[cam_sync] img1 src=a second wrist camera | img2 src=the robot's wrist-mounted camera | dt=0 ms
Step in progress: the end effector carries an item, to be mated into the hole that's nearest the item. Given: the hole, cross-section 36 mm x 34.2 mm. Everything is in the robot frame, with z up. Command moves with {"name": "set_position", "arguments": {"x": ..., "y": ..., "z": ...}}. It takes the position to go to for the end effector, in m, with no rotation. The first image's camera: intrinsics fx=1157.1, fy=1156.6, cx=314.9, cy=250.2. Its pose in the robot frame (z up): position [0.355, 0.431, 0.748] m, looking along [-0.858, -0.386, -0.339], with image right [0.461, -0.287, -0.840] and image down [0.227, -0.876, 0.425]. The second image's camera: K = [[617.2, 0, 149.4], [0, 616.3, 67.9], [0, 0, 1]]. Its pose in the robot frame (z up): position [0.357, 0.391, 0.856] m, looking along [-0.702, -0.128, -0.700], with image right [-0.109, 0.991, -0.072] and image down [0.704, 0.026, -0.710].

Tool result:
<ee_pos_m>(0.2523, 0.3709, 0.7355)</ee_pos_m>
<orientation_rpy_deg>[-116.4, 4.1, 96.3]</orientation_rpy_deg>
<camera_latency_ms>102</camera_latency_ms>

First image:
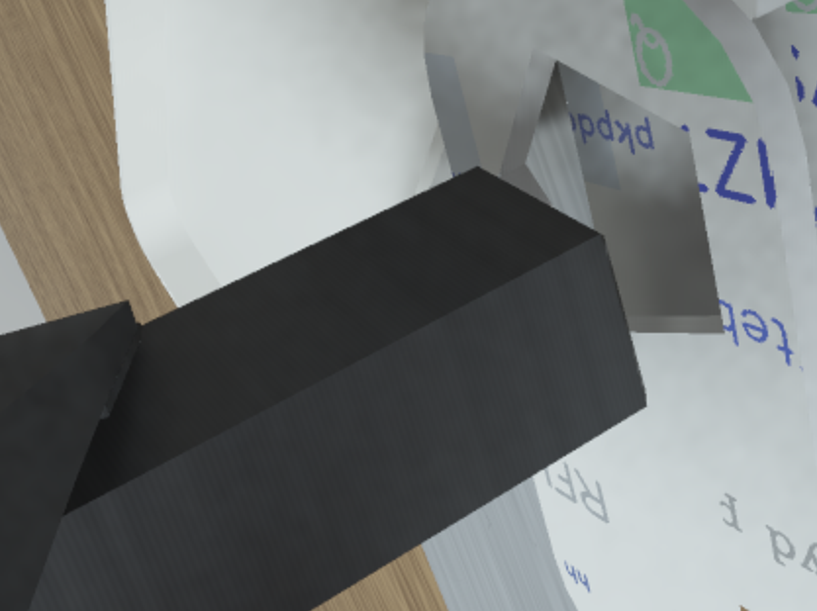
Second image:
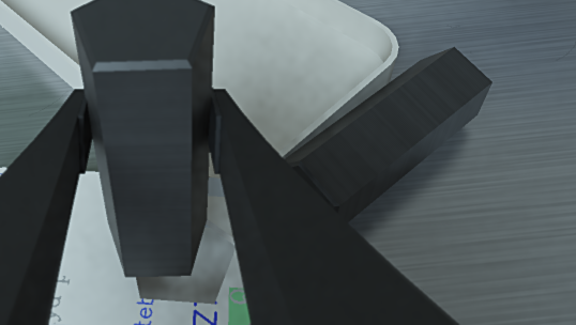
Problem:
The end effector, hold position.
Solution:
{"name": "set_position", "arguments": {"x": 0.2523, "y": 0.3709, "z": 0.7355}}

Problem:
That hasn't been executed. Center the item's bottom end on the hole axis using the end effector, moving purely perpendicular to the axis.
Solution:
{"name": "set_position", "arguments": {"x": 0.2525, "y": 0.3777, "z": 0.7355}}
